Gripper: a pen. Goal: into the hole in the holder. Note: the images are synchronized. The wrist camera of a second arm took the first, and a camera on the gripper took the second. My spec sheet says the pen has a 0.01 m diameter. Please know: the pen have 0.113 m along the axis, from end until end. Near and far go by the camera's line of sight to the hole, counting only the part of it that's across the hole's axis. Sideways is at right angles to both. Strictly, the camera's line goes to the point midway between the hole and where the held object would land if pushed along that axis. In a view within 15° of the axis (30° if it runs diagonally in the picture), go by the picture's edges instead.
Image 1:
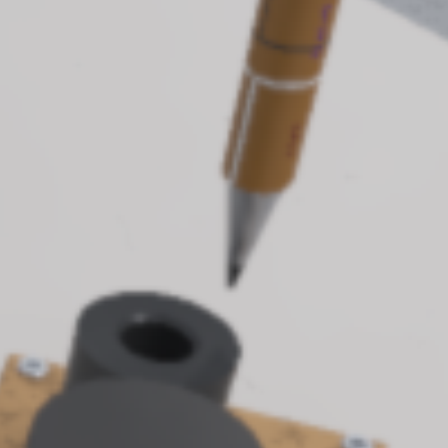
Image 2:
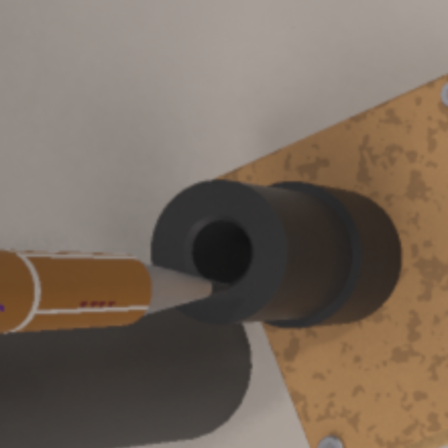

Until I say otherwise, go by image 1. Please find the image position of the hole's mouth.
(157, 337)

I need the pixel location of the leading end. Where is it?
(230, 288)

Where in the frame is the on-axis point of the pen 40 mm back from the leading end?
(287, 48)

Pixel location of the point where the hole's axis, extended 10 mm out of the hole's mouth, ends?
(171, 282)

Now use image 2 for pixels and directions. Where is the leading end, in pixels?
(227, 287)

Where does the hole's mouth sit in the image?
(218, 252)

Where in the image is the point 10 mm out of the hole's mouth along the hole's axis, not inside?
(177, 250)

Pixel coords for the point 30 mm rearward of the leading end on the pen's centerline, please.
(58, 290)

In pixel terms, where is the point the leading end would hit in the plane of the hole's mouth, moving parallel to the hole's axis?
(259, 287)

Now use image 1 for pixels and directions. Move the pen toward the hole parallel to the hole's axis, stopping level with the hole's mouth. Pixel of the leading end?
(217, 334)

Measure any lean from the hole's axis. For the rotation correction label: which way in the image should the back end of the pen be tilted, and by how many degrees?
Right, 2°

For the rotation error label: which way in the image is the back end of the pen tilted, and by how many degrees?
Left, 2°

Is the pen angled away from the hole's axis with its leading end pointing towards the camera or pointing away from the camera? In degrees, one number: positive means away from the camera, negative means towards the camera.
5

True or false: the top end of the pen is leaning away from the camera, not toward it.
False

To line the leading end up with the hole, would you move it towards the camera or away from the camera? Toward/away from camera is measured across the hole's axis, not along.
towards

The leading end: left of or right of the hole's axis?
right

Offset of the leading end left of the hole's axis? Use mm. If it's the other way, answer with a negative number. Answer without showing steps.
-8.3

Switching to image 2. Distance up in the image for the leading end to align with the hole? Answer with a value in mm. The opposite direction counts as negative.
5.9

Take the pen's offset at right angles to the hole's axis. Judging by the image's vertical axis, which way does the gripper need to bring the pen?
Up

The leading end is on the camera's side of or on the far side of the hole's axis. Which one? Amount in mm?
camera's side, 7.5 mm

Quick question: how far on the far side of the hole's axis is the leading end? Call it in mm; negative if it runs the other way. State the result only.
-7.5
